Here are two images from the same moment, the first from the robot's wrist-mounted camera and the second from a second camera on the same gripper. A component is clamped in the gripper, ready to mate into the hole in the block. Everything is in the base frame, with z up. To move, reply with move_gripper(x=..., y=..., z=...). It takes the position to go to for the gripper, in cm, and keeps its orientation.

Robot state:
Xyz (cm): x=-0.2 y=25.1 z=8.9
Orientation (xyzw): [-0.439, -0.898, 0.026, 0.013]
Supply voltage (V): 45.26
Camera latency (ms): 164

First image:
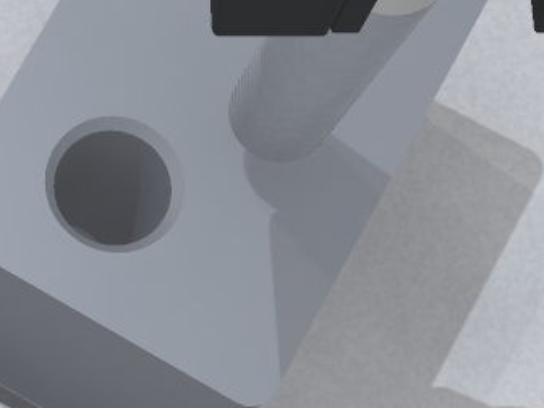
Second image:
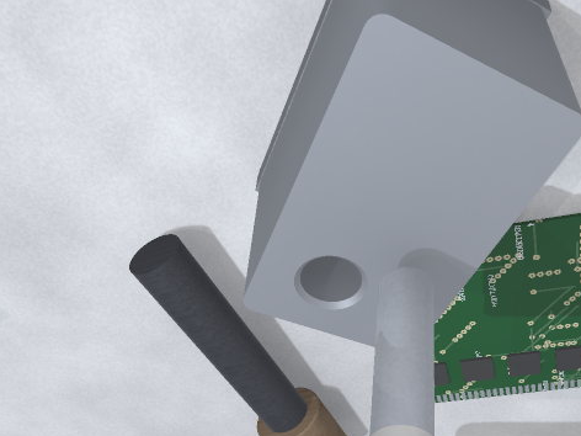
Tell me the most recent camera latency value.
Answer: 164 ms
